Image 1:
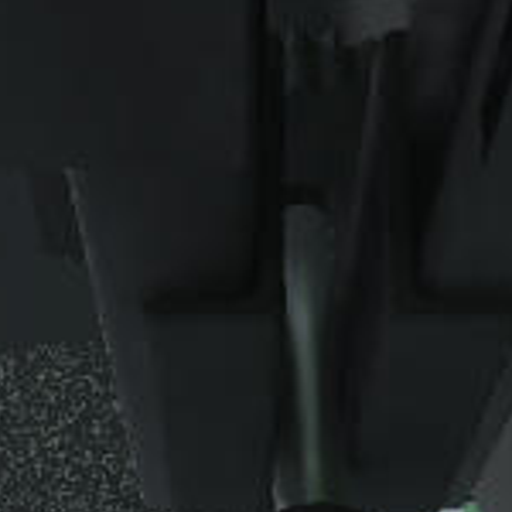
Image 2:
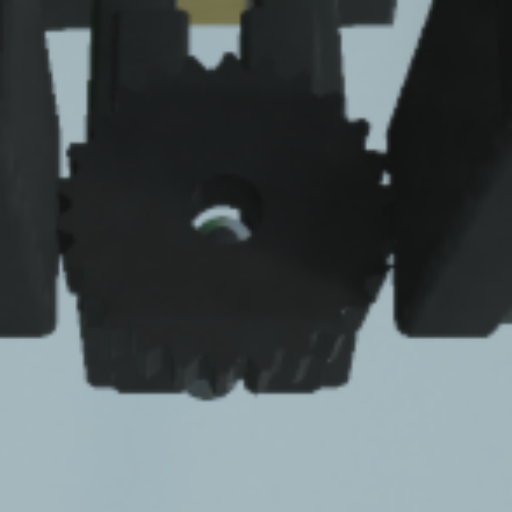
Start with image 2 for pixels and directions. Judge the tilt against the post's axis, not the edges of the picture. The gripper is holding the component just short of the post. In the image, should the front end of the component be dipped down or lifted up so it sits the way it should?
up

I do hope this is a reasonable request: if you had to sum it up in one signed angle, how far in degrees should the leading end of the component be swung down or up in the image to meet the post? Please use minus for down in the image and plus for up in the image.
+10°
